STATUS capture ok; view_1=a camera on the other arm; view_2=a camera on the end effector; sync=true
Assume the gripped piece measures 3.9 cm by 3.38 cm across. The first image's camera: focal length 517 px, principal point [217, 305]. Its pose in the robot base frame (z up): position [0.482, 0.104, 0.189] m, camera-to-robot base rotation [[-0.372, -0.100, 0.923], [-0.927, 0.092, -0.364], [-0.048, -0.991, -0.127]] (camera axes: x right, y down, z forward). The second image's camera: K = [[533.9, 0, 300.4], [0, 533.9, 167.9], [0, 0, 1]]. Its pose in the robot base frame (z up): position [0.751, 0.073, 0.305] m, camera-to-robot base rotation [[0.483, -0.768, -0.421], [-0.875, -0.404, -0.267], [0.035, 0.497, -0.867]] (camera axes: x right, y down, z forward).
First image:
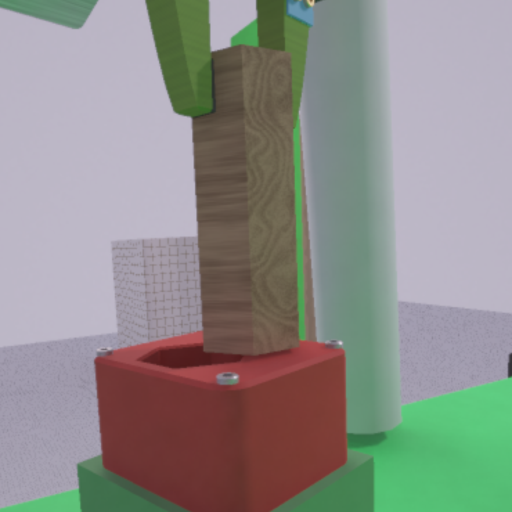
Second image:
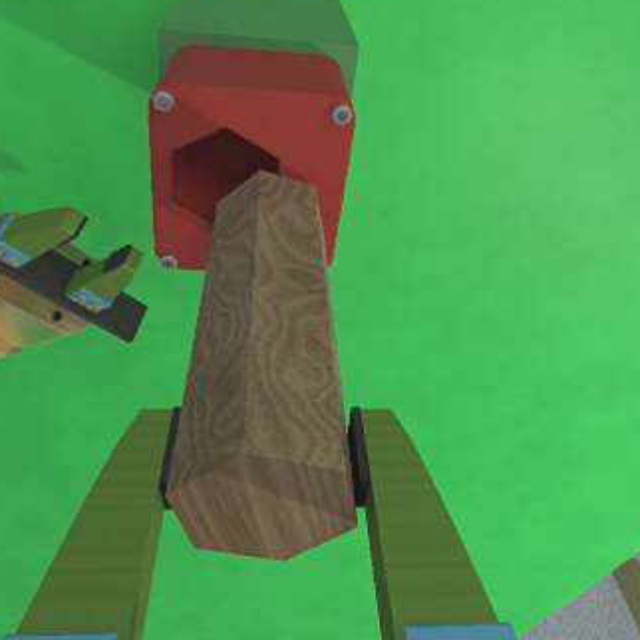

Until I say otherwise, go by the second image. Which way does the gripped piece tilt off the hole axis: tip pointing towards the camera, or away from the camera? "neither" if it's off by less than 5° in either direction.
neither

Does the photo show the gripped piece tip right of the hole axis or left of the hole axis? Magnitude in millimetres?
Right, 17 mm

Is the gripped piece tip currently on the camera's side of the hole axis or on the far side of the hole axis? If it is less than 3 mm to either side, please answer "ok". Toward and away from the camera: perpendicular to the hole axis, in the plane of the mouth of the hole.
Far side

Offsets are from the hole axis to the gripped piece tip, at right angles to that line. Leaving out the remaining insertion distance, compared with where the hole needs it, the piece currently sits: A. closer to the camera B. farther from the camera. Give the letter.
B

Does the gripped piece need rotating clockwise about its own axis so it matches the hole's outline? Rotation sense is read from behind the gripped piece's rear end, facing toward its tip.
Yes

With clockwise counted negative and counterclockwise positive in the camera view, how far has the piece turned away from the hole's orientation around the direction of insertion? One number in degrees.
+16°

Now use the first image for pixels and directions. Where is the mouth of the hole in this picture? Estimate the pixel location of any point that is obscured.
[194, 353]

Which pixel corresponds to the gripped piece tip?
[249, 343]

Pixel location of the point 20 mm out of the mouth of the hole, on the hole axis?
[191, 299]

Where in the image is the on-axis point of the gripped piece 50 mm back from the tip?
[244, 206]

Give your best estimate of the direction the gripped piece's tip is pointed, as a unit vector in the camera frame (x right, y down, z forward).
[0.05, 0.99, 0.13]

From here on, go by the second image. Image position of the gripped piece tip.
[271, 217]

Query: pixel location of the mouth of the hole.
[224, 183]

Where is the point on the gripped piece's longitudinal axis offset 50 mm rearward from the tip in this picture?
[269, 323]

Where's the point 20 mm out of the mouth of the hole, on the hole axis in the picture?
[218, 216]

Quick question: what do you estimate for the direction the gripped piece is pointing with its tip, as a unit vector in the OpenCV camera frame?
[-0.03, -0.50, 0.87]

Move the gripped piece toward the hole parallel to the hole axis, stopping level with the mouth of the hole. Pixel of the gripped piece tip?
[271, 213]

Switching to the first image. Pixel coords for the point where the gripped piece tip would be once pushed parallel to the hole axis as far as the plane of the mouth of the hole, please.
[249, 349]
